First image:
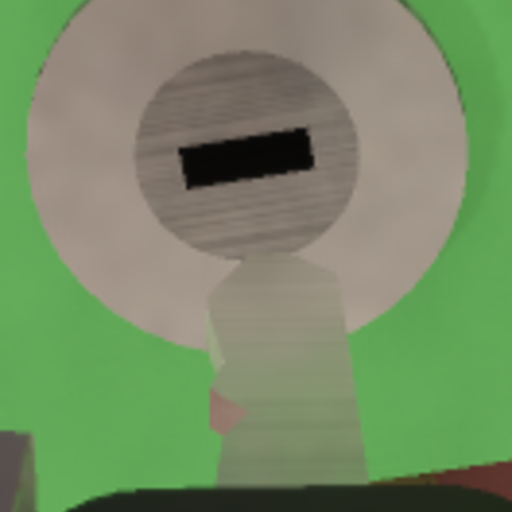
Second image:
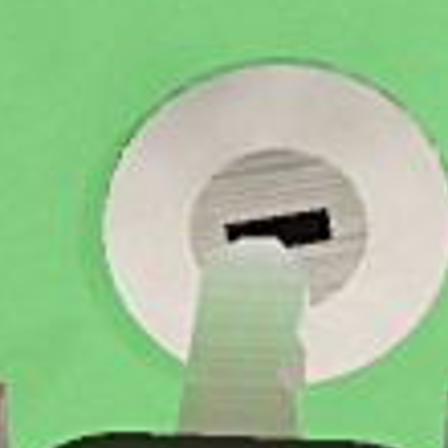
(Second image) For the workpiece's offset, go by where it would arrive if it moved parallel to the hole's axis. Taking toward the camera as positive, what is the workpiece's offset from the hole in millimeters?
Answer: 2.9 mm
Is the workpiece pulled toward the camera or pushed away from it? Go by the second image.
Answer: pulled
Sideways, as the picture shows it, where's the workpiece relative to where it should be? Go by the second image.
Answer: Too far left
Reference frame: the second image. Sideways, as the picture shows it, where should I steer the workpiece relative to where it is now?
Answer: Further right
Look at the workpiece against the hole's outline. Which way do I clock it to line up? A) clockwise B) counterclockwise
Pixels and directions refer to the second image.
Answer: B
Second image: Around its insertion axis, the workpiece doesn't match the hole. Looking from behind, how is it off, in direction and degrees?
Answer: Clockwise by 11°
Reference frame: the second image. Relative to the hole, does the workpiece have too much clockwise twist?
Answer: Yes.
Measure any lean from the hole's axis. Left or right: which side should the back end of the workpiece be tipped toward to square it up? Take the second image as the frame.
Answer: Right
